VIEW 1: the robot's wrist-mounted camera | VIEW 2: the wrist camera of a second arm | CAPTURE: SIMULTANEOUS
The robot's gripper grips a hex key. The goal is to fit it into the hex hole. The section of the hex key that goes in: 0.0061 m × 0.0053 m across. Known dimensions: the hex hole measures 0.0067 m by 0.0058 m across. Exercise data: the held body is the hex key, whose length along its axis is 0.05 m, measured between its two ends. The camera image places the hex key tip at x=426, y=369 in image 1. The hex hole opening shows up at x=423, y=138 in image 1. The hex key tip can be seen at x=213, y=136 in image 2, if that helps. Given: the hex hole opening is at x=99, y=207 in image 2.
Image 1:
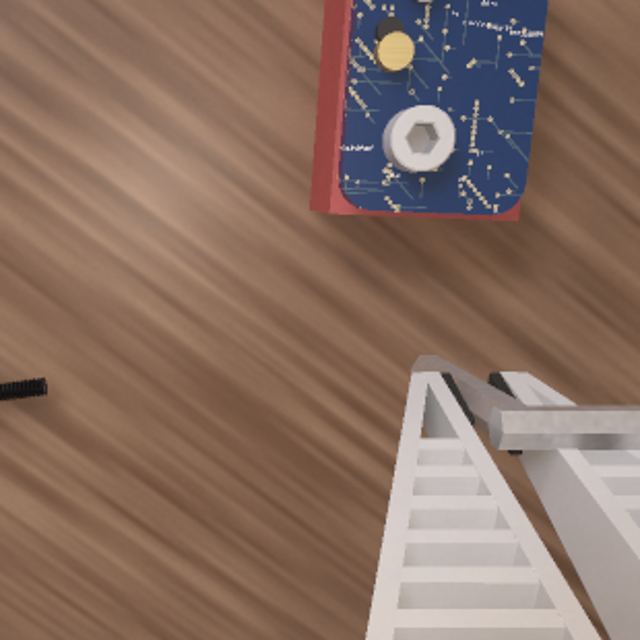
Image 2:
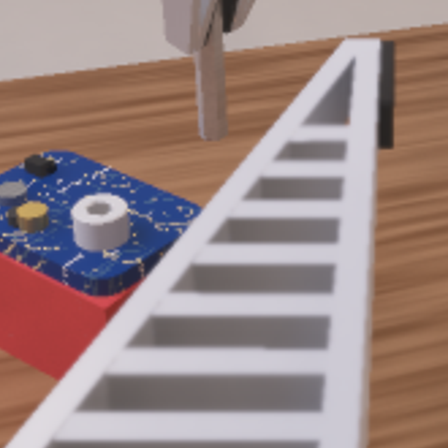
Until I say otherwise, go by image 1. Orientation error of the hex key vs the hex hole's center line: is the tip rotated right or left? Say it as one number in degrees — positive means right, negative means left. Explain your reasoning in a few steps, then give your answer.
Tip at x=426, y=369
30 mm back along its center line: x=478, y=402
If it were straight, that would be at x=479, y=407
The difference has a component of 1.2 px left
At about 6.75 px/mm, that's 1.2 / 6.75 = 0.2 mm
Its tail end leans asin(0.2 / 30) = 0° that way
Answer: 0

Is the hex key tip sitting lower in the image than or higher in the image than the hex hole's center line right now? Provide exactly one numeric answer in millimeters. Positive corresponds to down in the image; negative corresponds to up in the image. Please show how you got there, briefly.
Tip at x=426, y=369, hex hole at x=423, y=138
Gap along the axis ≈ 35.6 mm
Pushed straight in, it lands at x=382, y=338
Its miss has a component of 200.5 px down in the image
Scale that way ≈ 4.86 px/mm
Offset = 200.5 / 4.86 = 41.3 mm
Answer: 41.3
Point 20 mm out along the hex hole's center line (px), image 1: x=451, y=133
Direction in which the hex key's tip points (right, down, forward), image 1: [0.01, -0.20, 0.98]
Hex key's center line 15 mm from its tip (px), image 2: x=210, y=72
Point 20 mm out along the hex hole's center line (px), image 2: x=93, y=135
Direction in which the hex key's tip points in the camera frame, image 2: [-0.01, 0.90, 0.45]
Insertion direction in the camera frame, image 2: [-0.03, 0.89, 0.45]
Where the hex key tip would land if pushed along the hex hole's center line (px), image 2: x=218, y=275

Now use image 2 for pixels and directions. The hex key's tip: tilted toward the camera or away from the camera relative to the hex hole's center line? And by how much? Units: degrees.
1° toward

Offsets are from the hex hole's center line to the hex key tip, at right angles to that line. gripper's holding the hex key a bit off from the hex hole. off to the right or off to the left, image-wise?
to the right

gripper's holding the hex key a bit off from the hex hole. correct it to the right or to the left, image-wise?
to the left
